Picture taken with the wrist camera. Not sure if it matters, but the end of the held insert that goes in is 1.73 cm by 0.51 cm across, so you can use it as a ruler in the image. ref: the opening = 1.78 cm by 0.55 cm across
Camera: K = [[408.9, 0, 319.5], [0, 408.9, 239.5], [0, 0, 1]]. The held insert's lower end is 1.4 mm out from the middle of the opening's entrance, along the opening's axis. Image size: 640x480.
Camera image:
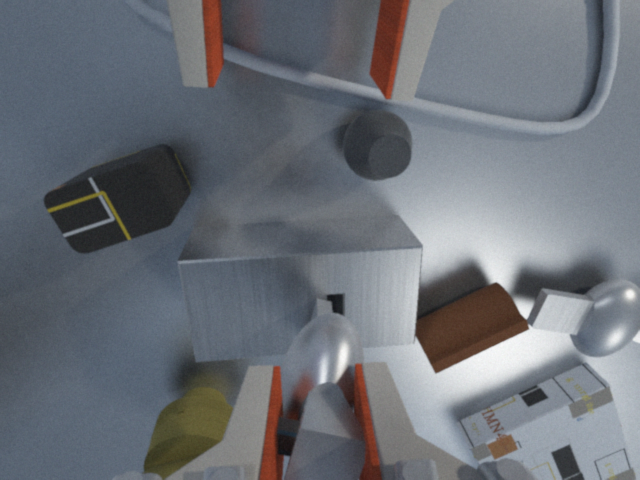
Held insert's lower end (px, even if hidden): (317, 321)
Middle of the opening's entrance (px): (335, 317)
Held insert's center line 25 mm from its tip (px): (318, 361)
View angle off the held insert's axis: 27°
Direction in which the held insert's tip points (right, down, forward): [-0.02, -0.27, 0.96]
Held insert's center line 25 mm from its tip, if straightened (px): (325, 371)
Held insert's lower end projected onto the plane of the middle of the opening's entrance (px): (317, 319)
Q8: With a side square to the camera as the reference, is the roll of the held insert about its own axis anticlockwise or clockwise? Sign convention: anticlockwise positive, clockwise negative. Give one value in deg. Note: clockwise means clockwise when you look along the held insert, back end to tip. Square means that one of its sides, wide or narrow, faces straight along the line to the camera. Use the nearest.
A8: -16
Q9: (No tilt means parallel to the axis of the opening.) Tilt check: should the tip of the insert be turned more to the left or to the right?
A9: left
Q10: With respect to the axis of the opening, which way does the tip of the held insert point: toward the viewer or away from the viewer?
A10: Away
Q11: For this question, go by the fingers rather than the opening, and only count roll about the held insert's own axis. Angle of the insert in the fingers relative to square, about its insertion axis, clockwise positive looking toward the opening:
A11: +16°
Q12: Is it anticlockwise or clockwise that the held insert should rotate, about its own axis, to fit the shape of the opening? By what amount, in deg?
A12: 17° anticlockwise
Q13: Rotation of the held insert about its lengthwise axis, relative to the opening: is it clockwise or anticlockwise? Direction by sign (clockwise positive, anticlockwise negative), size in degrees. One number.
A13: 17
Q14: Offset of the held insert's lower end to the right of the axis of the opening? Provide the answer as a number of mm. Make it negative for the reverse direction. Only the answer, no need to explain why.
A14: -6
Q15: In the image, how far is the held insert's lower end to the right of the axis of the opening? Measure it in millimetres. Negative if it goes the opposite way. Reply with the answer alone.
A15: -6
